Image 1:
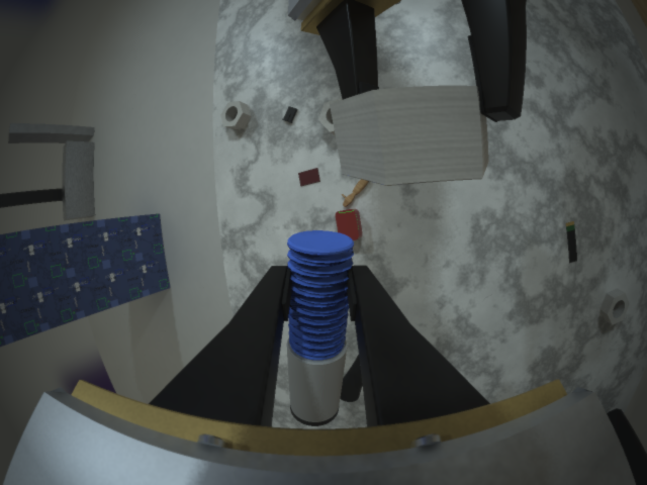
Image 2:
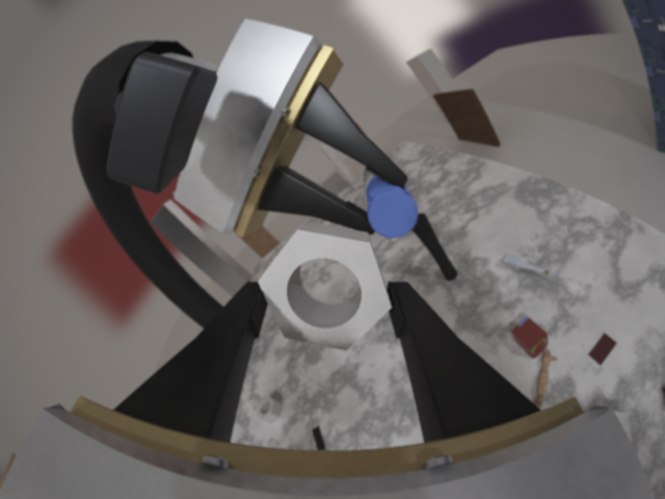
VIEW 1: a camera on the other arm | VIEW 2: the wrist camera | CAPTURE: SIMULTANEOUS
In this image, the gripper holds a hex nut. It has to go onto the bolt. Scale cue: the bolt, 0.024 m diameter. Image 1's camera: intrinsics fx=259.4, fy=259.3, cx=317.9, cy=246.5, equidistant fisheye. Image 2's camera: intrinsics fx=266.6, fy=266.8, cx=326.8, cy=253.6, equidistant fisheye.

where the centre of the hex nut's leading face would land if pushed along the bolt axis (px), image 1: (408, 256)
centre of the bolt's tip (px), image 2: (393, 215)

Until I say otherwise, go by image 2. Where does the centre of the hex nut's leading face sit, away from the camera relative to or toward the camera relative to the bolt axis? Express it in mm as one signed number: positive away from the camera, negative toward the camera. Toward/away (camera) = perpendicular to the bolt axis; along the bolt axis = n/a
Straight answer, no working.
14.9

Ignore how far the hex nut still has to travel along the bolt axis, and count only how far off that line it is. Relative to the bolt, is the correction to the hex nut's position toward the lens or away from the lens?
Toward the lens
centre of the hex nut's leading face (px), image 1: (418, 166)
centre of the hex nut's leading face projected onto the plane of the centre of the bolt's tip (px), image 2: (336, 245)

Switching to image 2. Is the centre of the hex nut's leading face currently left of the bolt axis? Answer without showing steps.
yes
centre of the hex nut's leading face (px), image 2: (330, 275)

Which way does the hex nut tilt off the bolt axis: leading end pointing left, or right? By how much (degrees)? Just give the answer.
left, 1°
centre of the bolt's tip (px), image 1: (320, 239)
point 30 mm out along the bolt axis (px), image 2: (402, 243)
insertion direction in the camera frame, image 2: [0.12, -0.46, 0.88]
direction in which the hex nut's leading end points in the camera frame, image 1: [0.18, 0.88, 0.43]
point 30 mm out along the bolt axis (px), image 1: (324, 150)
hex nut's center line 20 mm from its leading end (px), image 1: (410, 96)
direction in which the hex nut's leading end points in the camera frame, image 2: [0.12, -0.23, 0.97]

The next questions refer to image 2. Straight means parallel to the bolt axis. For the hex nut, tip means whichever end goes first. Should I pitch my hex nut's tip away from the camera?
No.

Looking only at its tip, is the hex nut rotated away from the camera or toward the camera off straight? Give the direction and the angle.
Away from the camera, 14°

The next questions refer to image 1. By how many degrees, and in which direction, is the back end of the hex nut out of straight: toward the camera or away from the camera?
9°, toward the camera

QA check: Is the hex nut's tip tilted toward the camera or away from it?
The tip is tilted 9° away from the camera.
